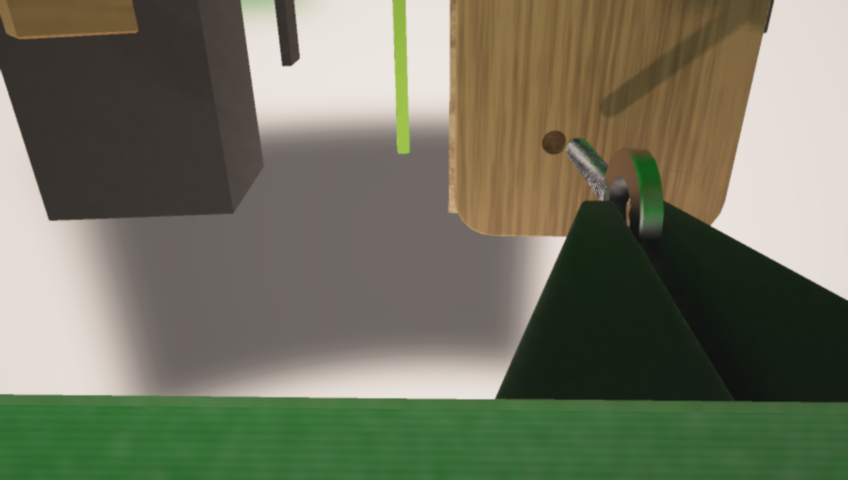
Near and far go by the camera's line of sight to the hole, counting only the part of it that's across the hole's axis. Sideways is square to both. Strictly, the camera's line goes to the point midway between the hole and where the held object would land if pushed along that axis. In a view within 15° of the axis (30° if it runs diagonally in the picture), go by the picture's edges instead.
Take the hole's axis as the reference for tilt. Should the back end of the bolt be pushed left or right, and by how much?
Left, 1.7°
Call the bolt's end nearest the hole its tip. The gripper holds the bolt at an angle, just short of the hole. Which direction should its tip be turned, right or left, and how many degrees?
Right, 1.7 degrees
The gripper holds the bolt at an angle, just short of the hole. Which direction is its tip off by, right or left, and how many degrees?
Left, 1.7 degrees
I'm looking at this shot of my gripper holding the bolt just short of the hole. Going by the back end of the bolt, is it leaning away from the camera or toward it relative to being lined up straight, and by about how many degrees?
Away from the camera, 1.9°
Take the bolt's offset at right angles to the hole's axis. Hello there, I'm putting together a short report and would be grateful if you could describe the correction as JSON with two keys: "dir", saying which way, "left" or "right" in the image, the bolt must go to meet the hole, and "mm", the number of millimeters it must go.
{"dir": "left", "mm": 3.6}
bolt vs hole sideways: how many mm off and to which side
3.6 mm, right
